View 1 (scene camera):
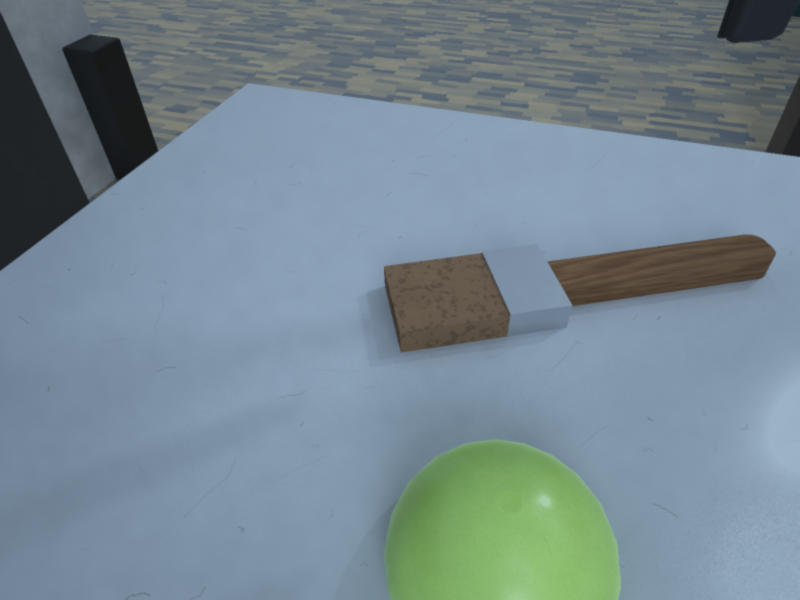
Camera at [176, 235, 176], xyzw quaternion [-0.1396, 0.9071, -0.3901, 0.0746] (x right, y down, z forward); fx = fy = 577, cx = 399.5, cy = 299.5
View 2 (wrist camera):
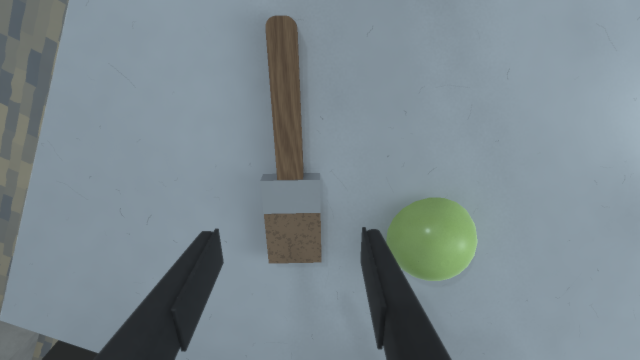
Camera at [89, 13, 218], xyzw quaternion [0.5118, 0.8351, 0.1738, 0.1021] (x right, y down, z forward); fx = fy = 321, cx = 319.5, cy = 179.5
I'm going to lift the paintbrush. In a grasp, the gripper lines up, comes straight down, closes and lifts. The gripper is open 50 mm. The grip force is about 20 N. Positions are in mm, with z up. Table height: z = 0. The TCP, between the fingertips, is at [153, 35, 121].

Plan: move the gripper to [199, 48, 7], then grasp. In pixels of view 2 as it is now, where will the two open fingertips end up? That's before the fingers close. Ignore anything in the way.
[259, 209] and [326, 209]

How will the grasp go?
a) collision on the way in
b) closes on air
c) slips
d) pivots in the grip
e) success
e
